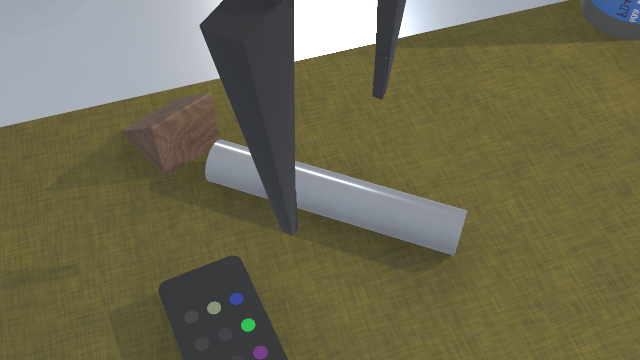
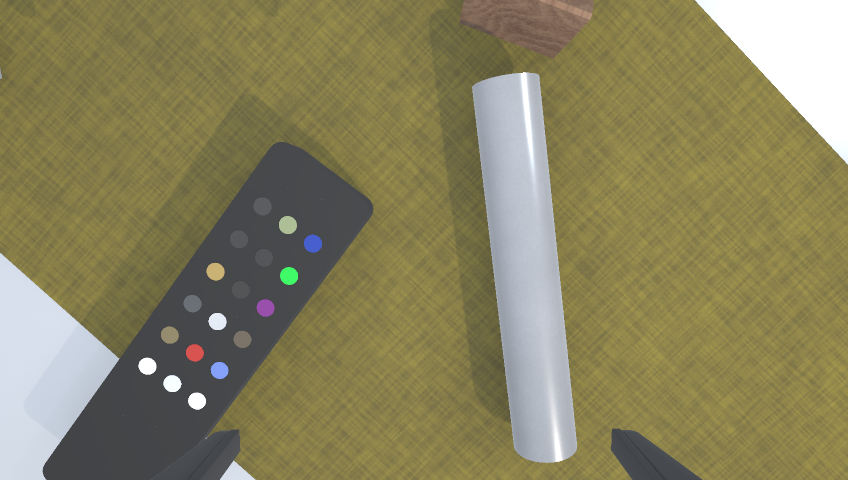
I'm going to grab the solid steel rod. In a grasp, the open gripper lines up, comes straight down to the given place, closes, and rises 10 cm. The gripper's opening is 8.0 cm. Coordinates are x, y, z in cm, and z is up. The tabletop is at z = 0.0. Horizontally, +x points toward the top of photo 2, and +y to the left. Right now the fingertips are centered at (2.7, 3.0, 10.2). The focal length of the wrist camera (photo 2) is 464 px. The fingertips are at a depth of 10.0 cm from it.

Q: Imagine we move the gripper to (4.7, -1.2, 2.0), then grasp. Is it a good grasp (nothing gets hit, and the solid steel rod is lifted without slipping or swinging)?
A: No
